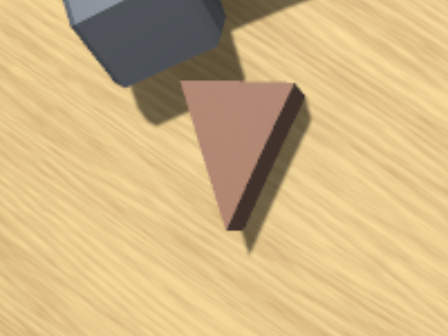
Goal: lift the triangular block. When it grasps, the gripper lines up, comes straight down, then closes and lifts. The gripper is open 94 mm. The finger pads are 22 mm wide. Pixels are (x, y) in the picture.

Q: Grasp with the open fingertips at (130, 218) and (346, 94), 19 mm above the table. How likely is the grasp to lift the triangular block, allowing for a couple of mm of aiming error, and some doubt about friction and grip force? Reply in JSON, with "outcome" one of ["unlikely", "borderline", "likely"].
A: {"outcome": "likely"}
